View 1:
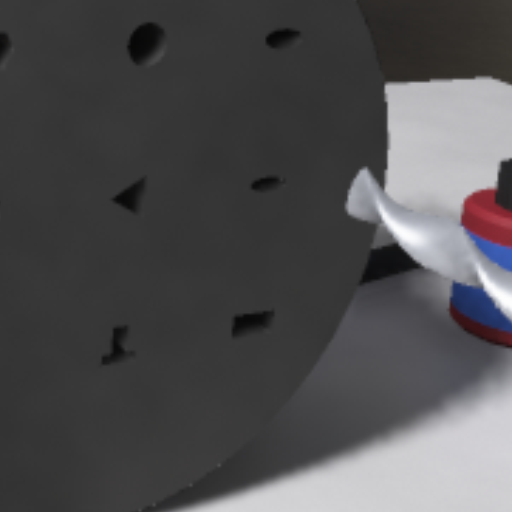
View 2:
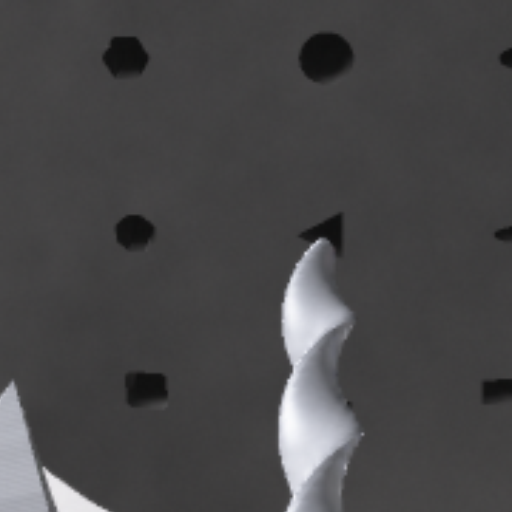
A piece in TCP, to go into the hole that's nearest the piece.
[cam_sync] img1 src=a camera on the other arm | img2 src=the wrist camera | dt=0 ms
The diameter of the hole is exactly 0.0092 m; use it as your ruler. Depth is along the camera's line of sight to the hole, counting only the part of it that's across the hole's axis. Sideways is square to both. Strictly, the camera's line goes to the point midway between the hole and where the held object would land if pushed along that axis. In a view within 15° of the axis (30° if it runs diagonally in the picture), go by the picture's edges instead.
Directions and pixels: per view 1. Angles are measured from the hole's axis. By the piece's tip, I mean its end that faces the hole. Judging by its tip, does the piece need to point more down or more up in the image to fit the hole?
down
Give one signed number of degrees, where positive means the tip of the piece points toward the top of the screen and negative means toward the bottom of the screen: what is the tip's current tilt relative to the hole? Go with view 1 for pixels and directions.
4
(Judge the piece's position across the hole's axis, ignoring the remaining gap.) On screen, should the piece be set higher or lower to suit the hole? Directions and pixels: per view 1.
higher
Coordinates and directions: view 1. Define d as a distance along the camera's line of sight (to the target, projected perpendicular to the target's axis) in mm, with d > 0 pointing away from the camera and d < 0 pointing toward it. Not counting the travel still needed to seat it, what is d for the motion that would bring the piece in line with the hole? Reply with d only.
-3.2
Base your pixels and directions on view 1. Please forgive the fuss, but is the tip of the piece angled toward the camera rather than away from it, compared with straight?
Yes
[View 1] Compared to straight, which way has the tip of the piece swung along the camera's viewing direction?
Toward the camera
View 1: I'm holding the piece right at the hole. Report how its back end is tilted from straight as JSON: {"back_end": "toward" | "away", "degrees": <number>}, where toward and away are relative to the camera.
{"back_end": "away", "degrees": 3}
